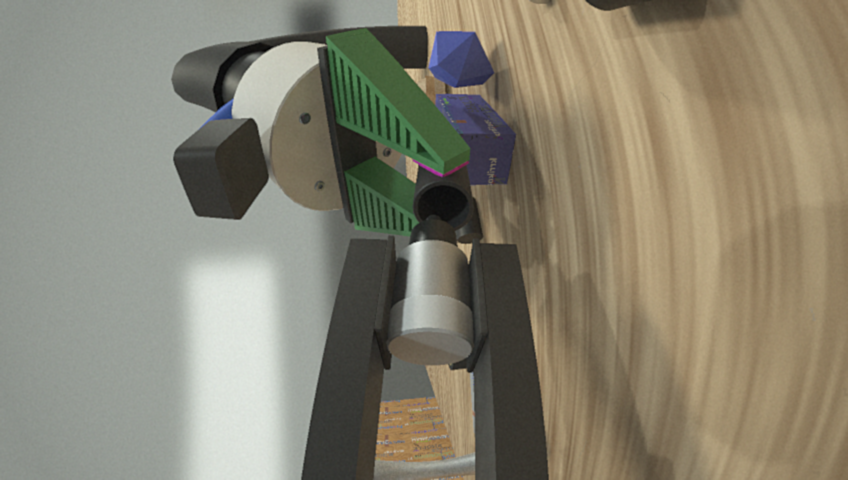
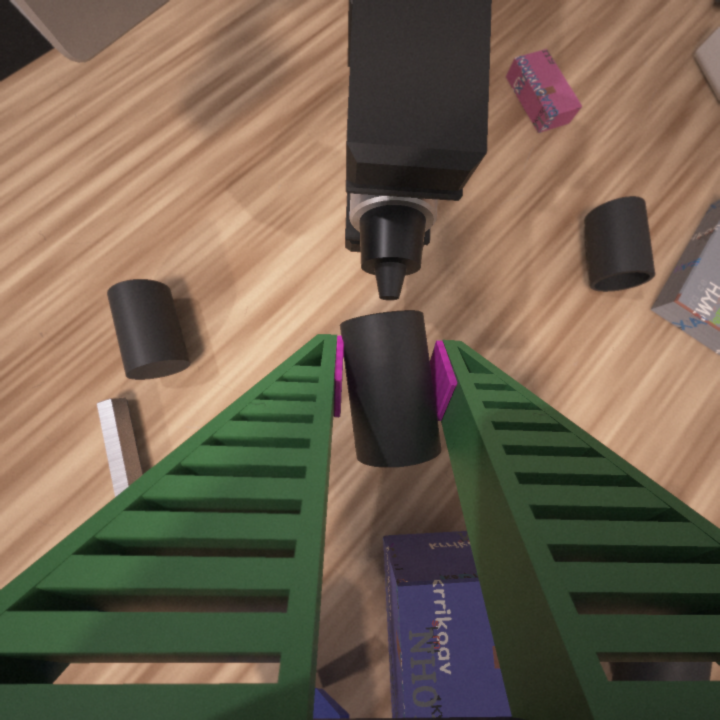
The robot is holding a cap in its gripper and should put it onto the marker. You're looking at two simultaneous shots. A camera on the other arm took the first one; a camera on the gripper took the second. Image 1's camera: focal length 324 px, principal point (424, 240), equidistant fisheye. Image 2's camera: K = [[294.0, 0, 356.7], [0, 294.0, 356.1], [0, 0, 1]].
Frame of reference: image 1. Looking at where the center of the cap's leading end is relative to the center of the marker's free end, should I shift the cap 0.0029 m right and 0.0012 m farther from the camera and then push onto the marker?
Not yet. That move goes the wrong way. Swing the cap's back end 10 deg closer to the camera, pivoting on its leading end. Shift the cap 0.0029 m left and 0.0012 m farther from the camera. Then slide it straight on.
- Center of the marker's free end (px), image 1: (433, 220)
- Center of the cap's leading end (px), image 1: (443, 208)
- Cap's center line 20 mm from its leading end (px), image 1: (442, 180)
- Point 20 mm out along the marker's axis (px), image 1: (434, 181)
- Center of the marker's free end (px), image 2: (389, 298)
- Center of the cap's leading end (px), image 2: (380, 318)
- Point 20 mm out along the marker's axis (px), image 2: (385, 388)
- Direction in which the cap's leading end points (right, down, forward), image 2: [-0.13, -0.99, 0.02]
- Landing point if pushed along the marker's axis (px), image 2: (381, 300)
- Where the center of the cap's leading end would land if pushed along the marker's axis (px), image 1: (443, 217)
